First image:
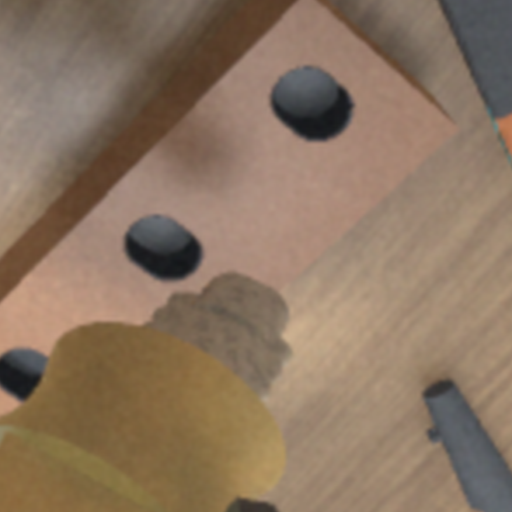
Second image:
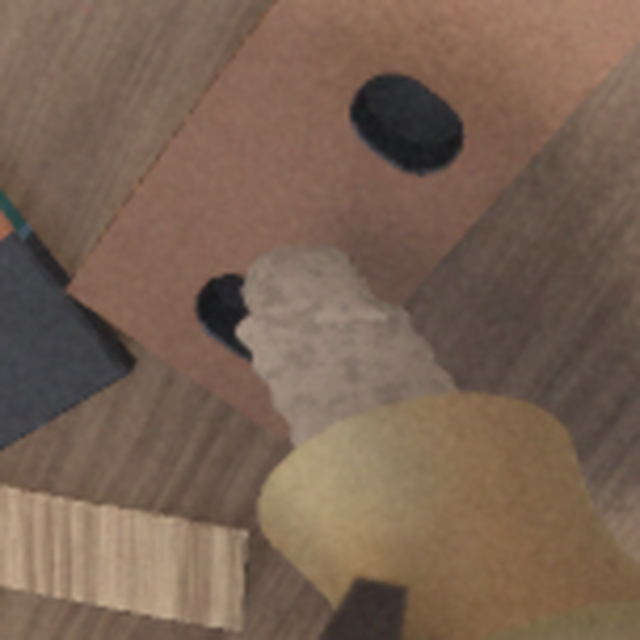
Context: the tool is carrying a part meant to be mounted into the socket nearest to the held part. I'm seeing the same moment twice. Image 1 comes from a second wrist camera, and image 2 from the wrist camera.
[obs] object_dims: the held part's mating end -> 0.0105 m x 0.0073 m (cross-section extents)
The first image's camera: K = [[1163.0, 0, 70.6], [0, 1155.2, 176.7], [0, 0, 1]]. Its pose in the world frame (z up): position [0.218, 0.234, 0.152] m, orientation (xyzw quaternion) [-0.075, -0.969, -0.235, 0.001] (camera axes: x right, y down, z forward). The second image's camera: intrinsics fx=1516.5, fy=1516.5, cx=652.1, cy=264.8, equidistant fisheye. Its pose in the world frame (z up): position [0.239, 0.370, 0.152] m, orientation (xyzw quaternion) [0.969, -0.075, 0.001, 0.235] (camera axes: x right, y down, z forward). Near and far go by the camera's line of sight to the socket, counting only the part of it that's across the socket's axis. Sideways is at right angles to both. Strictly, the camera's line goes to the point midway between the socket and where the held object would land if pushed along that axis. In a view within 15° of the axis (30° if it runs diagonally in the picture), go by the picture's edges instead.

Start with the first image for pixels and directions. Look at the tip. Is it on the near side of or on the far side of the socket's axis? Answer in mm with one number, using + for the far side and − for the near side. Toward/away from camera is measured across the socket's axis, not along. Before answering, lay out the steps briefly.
The first image: tip at (248, 304), socket at (163, 249)
The second image: tip at (297, 280), socket at (406, 125)
Let g be the gap along the axis, d the offset away from the first image's camera, and s the offset to the right in the first image
s ≈ 8.7 mm
In the first image it looks 8.6 mm out along the axis: 0.52 g + 0.85 d - 0.04 s = 8.6
In the second image it looks 15.7 mm out along the axis: 0.39 g - 0.76 d + 0.52 s = 15.7
Solving: g = 22.4 mm, d = -3.2 mm
Final answer: -3.2
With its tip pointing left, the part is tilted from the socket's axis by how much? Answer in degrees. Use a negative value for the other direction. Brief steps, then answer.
Tip at (248, 304)
30 mm back along its center line: (157, 417)
If it were straight, that would be at (301, 474)
The difference has a component of 124.7 px left
At about 10.28 px/mm, that's 124.7 / 10.28 = 12.1 mm
Its rear end leans asin(12.1 / 30) = 24° that way, so its tip points right
Final answer: -24
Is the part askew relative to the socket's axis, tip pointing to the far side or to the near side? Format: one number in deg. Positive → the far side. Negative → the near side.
+17
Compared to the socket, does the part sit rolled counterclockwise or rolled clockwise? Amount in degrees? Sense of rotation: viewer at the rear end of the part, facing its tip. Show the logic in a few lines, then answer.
Across its tip, its midline runs from (211, 286) to (285, 323)
Matched to the socket, that would run from (220, 274) to (276, 335)
So it's rolled about 25° counterclockwise
Final answer: Counterclockwise, 25°
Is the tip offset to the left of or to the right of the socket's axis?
Right
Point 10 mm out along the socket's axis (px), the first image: (171, 287)
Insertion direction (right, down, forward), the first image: [-0.04, -0.46, 0.89]
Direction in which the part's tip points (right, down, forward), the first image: [0.43, -0.28, 0.86]
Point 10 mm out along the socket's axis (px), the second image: (394, 165)
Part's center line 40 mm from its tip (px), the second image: (486, 588)
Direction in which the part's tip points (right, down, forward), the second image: [-0.49, -0.52, 0.70]
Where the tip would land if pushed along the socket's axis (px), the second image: (335, 176)
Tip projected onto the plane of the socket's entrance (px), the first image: (219, 214)
